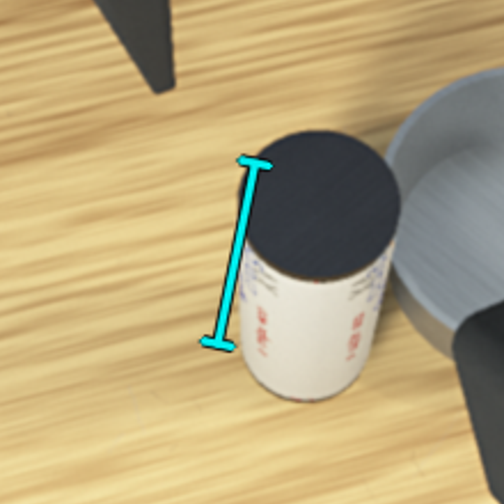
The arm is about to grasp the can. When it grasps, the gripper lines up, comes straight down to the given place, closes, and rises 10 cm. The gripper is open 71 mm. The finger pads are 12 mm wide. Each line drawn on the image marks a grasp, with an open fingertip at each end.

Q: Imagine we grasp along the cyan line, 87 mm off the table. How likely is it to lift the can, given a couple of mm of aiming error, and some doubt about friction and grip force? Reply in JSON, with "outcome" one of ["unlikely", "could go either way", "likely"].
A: {"outcome": "unlikely"}
